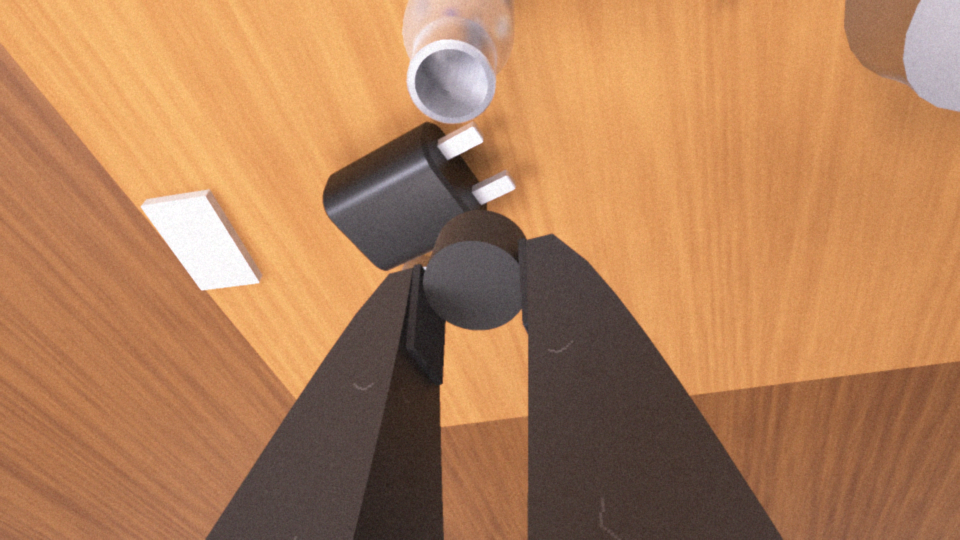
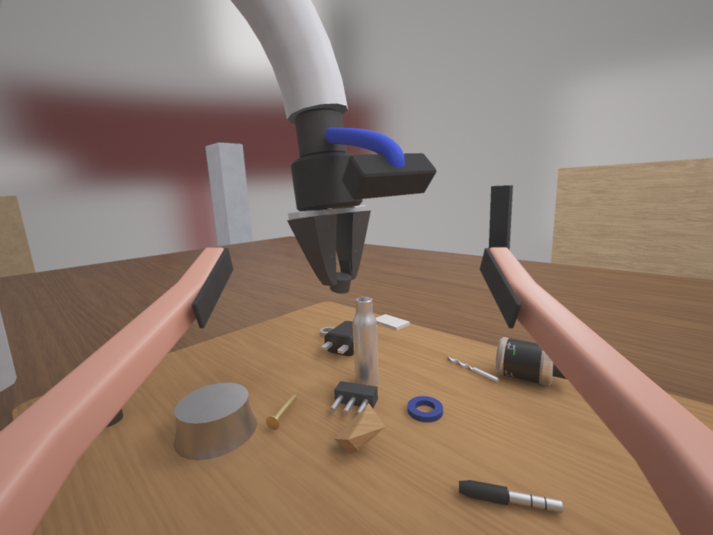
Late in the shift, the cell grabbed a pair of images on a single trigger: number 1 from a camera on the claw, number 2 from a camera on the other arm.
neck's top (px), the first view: [451, 84]
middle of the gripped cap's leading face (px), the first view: [482, 252]
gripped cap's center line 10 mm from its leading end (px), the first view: [477, 275]
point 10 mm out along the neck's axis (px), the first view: [446, 111]
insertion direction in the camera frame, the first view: [0.03, -0.68, 0.73]
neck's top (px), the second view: [363, 299]
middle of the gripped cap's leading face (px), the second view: [339, 289]
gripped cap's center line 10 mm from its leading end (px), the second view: [340, 280]
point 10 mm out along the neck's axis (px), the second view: [363, 289]
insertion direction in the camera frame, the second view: [0.04, 0.98, 0.21]
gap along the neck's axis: 2.6 mm
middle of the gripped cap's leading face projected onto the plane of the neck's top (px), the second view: [339, 291]
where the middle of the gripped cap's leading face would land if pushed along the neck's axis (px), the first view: [483, 245]
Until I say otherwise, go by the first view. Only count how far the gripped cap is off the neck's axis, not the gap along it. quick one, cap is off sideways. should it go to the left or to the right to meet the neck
to the left
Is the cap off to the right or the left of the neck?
It's off to the right.
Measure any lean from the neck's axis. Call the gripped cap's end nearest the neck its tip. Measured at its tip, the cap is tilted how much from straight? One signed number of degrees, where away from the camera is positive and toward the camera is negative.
+13.0°
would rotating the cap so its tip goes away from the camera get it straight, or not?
no
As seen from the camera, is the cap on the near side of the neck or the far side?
far
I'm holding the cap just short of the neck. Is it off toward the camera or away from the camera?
It's off away from the camera.
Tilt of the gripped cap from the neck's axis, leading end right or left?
right
